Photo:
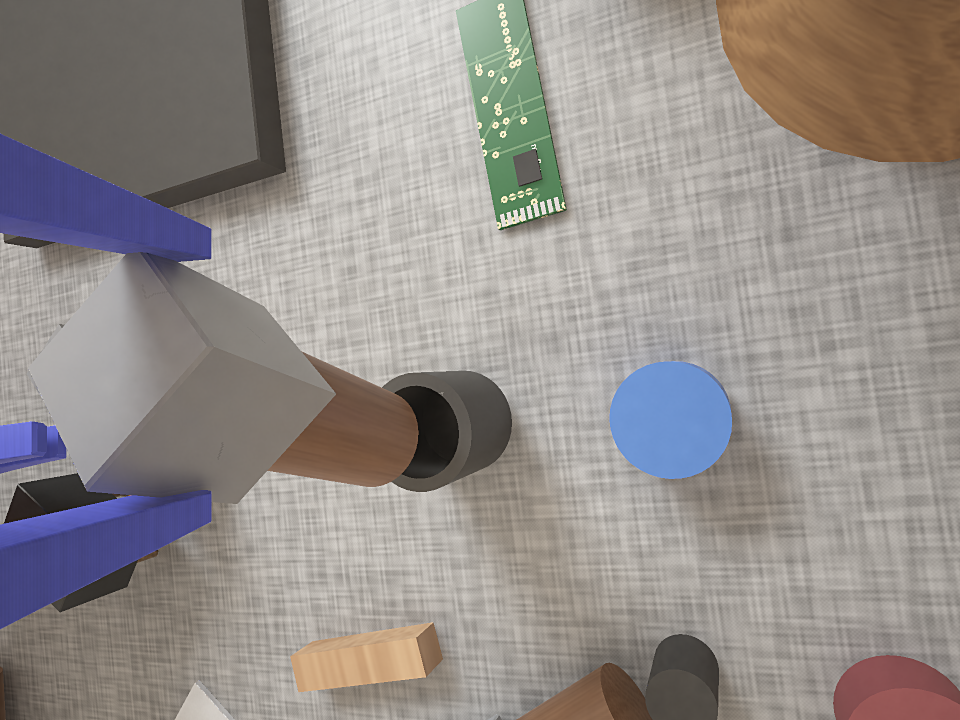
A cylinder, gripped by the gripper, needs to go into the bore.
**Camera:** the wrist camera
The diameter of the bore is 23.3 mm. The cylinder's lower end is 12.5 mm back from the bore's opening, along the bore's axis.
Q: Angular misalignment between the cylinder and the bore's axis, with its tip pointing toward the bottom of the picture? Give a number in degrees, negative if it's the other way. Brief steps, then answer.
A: Tip at (375, 438)
50 mm back along its center line: (211, 388)
If it were straight, that would be at (203, 476)
The difference has a component of 84.0 px toward the top of the picture
At about 6.3 px/mm, that's 84.0 / 6.3 = 13.3 mm
Its rear end leans asin(13.3 / 50) = 15° that way, so its tip points toward the bottom of the picture
=> +15
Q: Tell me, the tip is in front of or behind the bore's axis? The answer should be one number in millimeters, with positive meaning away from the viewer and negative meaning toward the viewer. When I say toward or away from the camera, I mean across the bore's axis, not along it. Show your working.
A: Tip at (375, 438), bore at (416, 432)
Gap along the axis ≈ 12.5 mm
Pushed straight in, it lands at (401, 432)
Its miss has a component of 14.4 px away from the viewer
Scale that way ≈ 3.49 px/mm
Offset = 14.4 / 3.49 = 4.1 mm
=> +4.1
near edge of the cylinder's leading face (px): (418, 429)
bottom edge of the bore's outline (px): (426, 478)
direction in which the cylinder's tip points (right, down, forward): [0.37, 0.27, 0.89]
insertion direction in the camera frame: [0.38, 0.00, 0.93]
